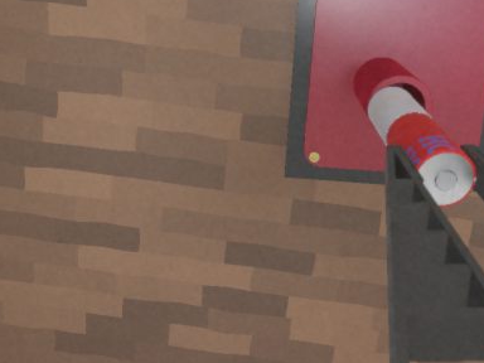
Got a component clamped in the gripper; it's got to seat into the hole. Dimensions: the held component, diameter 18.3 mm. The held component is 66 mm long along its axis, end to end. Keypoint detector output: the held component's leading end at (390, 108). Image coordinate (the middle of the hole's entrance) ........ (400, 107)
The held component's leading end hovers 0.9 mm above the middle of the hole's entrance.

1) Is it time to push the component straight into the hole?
Not yet. Tilt the component's rear end 3 degrees left and 4 degrees up in the image, pivoting on its tip. Move the component 3.9 mm right. Then guide it straight in.
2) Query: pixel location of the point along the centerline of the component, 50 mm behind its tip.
(428, 158)
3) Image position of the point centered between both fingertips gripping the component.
(429, 157)
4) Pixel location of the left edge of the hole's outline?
(374, 106)
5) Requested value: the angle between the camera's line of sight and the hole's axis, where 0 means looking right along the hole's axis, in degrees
18 degrees
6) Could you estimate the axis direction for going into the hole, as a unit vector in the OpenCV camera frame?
[0.05, -0.27, 0.96]
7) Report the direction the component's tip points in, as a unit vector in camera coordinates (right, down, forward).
[-0.01, -0.34, 0.94]
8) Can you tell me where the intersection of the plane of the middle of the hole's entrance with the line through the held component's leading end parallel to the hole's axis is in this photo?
(390, 107)
